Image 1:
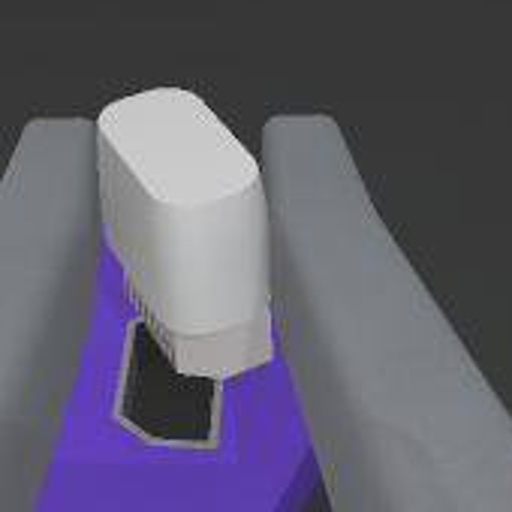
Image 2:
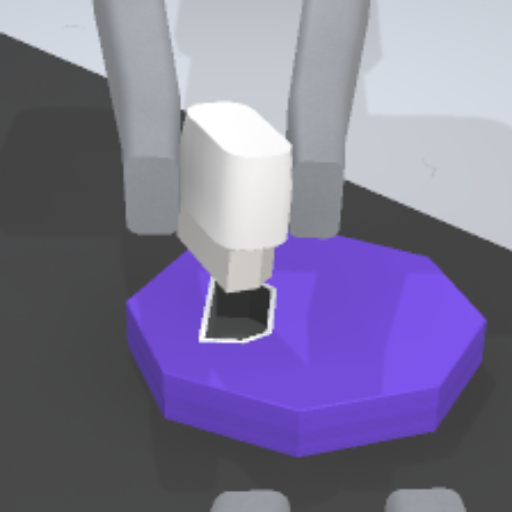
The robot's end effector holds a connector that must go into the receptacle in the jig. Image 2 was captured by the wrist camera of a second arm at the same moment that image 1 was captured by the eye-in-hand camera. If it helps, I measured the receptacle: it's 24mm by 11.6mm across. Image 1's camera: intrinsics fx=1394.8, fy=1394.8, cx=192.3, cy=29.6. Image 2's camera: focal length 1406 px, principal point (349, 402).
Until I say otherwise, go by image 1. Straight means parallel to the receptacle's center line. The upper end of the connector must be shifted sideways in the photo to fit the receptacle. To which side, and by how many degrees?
Right, 4°
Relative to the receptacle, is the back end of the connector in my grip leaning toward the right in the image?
No
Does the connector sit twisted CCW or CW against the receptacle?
It sits twisted 30° CCW.
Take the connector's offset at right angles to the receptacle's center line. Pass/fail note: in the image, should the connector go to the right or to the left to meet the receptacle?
To the left
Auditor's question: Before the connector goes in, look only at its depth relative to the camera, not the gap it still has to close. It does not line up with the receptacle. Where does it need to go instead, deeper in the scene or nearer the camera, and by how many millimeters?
Deeper in the scene, 1 mm
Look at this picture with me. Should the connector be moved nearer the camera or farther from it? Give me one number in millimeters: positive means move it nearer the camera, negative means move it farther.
-1 mm
